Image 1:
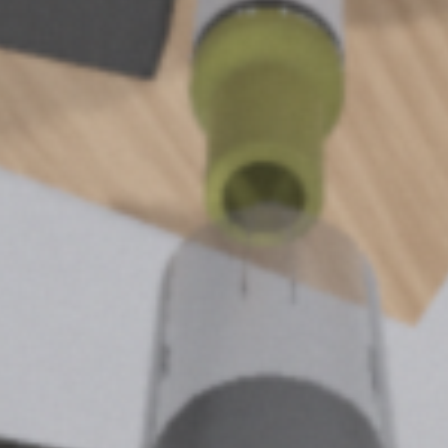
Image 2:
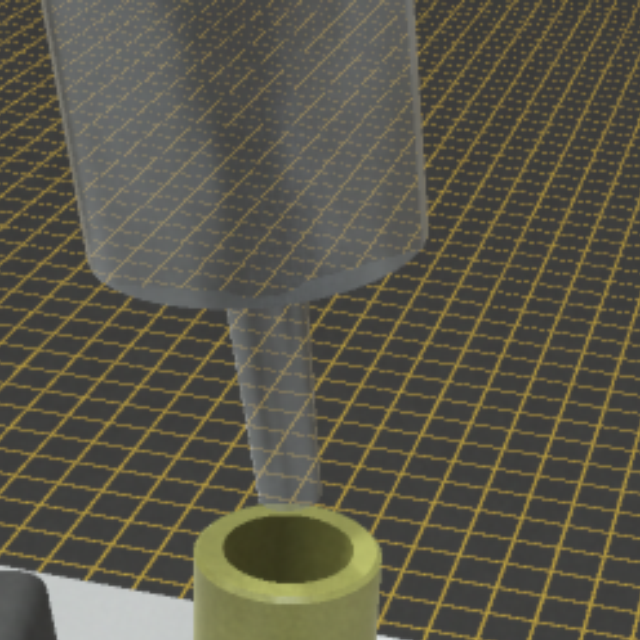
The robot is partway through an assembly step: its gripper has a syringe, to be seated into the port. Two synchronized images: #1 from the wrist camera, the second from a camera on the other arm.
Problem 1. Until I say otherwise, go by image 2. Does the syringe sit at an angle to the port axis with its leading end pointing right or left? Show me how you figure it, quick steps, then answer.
Leading end at (290, 495)
30 mm back along its center line: (241, 89)
If it were straight, that would be at (302, 89)
The difference has a component of 61.3 px left
At about 15.86 px/mm, that's 61.3 / 15.86 = 3.9 mm
Its rear end leans asin(3.9 / 30) = 7° that way, so its leading end points right
Answer: right
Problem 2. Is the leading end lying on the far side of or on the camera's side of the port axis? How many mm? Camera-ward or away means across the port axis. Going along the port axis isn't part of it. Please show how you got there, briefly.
Image 2: leading end at (290, 495), port at (288, 548)
Image 1: leading end at (268, 219), port at (263, 198)
Let g be the gap along the axis, d the offset away from image 2's camera, and s the offset to the right in image 2
s ≈ 0.0 mm
In image 2 it looks 3.9 mm out along the axis: 0.85 g + 0.53 d = 3.9
In image 1 it looks 0.6 mm across the axis (right is positive): 1.0 d - 0.08 s = 0.6
Solving: g = 4.2 mm, d = 0.6 mm
Answer: far side, 0.6 mm
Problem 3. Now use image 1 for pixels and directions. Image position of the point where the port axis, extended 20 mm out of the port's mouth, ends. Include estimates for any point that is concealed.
(260, 305)
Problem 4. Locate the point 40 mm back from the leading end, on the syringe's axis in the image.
(268, 420)
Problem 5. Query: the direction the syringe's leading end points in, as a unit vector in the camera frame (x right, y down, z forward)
[0.00, -0.62, 0.78]
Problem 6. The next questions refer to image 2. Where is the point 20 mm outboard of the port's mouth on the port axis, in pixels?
(295, 298)
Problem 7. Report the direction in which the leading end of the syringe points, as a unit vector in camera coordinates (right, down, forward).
[0.04, 0.83, 0.56]
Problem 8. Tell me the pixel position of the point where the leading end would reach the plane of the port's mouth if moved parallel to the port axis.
(288, 543)
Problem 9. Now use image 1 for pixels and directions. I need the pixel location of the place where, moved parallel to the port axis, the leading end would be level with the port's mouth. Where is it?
(269, 198)
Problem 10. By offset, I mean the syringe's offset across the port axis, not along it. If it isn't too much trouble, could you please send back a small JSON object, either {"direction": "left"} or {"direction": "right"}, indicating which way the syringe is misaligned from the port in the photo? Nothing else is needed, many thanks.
{"direction": "right"}
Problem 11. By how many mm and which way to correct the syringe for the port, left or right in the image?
0.6 mm left
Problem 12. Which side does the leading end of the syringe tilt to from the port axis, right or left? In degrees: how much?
left, 1°
